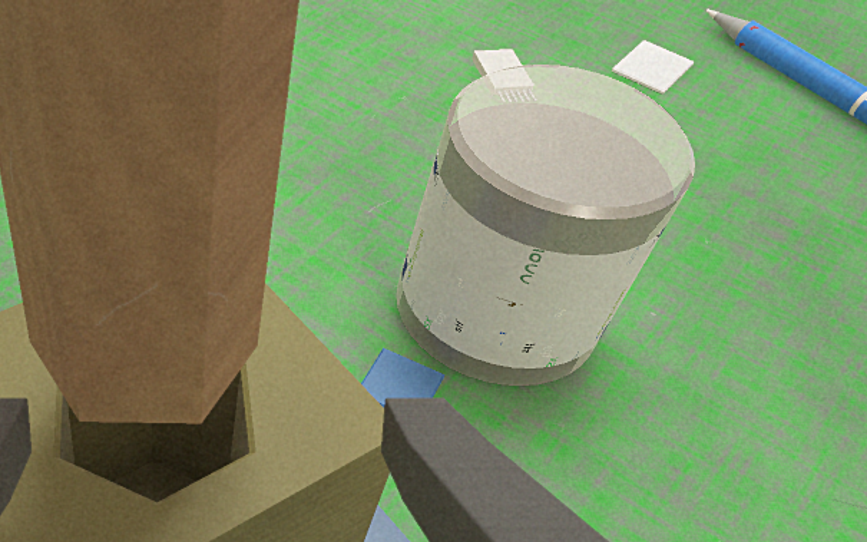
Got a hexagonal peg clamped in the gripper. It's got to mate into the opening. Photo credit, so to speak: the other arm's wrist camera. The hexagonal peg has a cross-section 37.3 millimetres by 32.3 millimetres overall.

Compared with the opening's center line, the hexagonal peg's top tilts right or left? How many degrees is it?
0°

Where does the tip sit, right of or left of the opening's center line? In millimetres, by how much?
1.6 mm left

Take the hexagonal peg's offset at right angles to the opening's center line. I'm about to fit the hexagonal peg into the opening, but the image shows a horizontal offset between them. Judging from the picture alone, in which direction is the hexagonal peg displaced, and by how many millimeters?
Left, 1.6 mm.

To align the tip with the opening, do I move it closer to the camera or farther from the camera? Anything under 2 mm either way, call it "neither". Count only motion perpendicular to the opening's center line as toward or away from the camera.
neither

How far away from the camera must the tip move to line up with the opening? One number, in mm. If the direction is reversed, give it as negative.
1.1
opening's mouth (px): (153, 408)
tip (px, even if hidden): (144, 348)
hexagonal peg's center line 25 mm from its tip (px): (140, 232)
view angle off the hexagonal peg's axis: 42°
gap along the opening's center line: 17.8 mm
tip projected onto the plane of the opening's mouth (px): (145, 413)
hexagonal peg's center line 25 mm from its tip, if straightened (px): (142, 233)
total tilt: 1°
